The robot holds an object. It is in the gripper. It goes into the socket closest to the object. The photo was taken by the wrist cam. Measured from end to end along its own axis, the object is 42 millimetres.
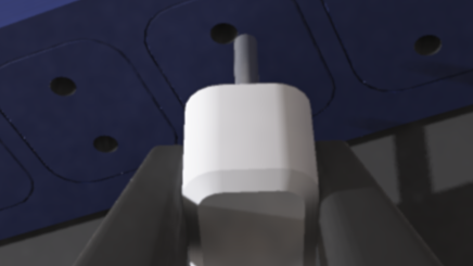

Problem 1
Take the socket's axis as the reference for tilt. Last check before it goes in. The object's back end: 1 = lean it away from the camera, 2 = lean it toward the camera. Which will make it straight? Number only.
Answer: 2

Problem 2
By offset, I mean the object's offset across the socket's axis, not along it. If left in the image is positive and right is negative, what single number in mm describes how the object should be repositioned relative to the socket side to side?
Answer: +0.9 mm

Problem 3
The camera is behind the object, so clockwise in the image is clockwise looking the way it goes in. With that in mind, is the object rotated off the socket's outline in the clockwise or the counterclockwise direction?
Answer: It's rotated off in the clockwise direction.

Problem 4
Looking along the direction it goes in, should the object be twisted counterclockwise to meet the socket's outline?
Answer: Yes.

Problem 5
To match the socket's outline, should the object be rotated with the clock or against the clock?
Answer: against
